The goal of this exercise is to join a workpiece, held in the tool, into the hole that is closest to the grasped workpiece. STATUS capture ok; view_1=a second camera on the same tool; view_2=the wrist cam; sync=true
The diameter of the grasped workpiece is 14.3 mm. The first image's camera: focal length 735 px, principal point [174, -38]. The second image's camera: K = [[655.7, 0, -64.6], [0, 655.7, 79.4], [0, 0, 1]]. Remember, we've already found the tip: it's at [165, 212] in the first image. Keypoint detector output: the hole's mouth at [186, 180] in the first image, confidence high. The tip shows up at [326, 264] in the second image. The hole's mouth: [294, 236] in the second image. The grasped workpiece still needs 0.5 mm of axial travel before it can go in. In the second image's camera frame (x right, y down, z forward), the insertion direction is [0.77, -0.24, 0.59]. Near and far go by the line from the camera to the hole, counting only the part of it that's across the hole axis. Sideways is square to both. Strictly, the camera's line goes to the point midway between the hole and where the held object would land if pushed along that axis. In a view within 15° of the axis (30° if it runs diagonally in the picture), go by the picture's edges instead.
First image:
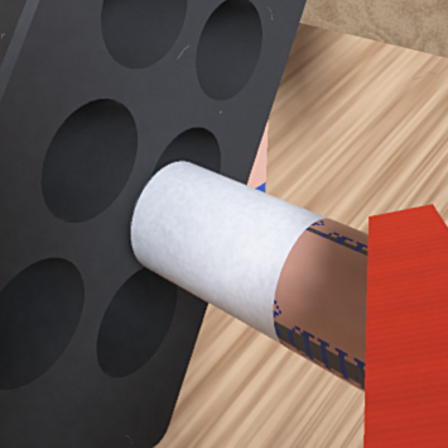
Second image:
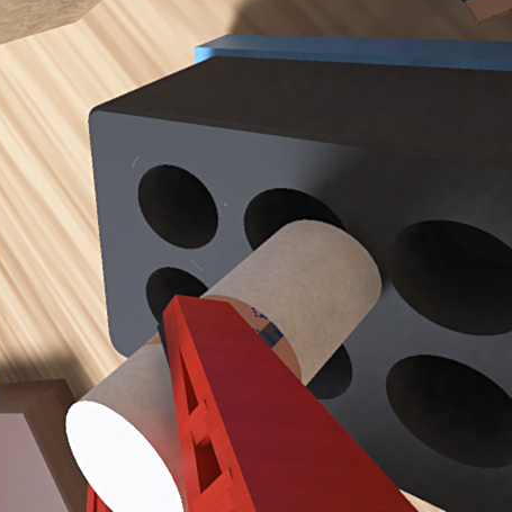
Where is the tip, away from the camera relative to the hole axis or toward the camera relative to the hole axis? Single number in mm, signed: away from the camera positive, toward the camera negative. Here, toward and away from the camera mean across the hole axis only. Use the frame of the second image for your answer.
-0.5

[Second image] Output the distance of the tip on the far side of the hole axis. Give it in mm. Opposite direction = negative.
-0.5

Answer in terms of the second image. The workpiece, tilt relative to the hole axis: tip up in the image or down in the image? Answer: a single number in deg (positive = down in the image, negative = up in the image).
0

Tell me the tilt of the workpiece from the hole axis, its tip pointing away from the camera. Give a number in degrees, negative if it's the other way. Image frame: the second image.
-3

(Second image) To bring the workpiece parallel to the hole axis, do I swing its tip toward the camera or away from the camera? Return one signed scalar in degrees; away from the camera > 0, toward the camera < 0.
3
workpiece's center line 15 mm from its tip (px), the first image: [254, 255]
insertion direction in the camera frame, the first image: [-0.73, -0.15, 0.67]
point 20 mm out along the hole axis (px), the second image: [224, 296]
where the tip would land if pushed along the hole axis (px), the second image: [328, 263]
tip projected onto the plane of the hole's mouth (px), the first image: [163, 211]

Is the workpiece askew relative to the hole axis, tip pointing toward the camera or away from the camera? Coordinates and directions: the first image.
away

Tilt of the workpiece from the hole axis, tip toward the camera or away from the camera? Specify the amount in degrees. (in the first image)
3° away
